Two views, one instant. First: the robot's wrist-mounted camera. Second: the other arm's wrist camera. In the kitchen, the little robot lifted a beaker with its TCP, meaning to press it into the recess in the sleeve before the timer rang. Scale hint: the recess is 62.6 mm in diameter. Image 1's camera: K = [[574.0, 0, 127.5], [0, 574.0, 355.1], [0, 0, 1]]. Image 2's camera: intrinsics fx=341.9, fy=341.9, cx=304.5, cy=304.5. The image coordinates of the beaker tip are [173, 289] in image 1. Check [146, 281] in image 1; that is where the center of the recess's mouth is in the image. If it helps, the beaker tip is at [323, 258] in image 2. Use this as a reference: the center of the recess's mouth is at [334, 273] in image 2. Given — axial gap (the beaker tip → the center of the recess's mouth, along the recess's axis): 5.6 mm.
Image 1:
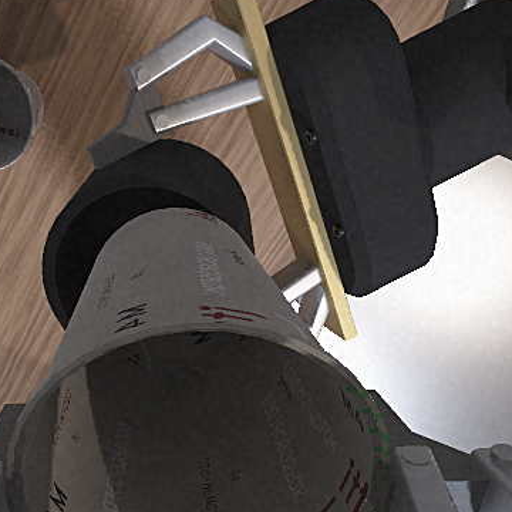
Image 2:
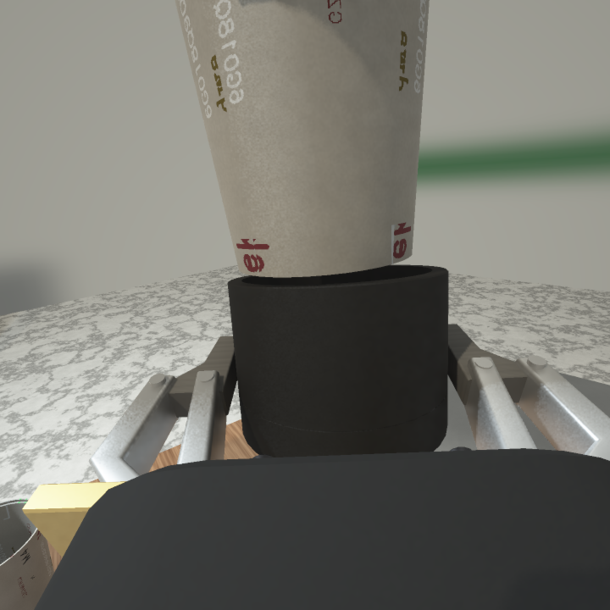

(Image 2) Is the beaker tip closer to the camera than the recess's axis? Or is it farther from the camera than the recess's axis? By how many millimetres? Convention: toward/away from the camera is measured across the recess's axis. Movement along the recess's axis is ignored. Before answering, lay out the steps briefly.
Image 2: tip at [323, 258], recess at [334, 273]
Image 1: tip at [173, 289], recess at [146, 281]
Let g be the gap along the axis, d the offset away from image 2's camera, and s the offset to the right in image 2
s ≈ -3.3 mm
In image 2 it looks 4.8 mm out along the axis: 1.0 g + 0.08 d = 4.8
In image 1 it looks 9.0 mm across the axis (right is positive): -0.81 d - 0.59 s = 9.0
Solving: g = 5.5 mm, d = -8.7 mm
Answer: Closer, 8.7 mm
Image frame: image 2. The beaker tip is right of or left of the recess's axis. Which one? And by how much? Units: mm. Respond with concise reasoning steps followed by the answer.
Tip at [323, 258], recess at [334, 273]
Gap along the axis ≈ 5.6 mm
Pushed straight in, it lands at [324, 276]
Its miss has a component of 9.9 px left
Scale that way ≈ 3.06 px/mm
Offset = 9.9 / 3.06 = 3.2 mm
Answer: Left, 3.2 mm
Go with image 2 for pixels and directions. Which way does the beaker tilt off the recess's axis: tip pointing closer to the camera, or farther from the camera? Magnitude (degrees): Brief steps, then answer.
If it were straight, the beaker would be seen about 88° from end-on
It's seen about 81° from end-on
Its back end leans 88 - 81 = 7° closer to the camera, so its tip points farther from the camera
Answer: Farther, 7°
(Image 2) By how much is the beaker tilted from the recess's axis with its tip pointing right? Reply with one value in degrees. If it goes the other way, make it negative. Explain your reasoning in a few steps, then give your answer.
Tip at [323, 258]
50 mm back along its center line: [308, 76]
If it were straight, that would be at [314, 84]
The difference has a component of 5.3 px left
At about 3.57 px/mm, that's 5.3 / 3.57 = 1.5 mm
Its back end leans asin(1.5 / 50) = 2° that way, so its tip points right
Answer: 2
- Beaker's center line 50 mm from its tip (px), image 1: [182, 372]
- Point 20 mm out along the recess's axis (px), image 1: [139, 308]
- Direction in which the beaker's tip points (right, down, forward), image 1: [0.02, -0.51, 0.86]
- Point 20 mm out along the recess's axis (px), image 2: [331, 212]
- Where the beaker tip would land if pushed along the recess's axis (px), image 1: [174, 282]
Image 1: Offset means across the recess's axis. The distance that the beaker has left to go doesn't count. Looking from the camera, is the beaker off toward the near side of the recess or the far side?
Near side
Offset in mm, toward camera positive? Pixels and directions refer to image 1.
2.1 mm
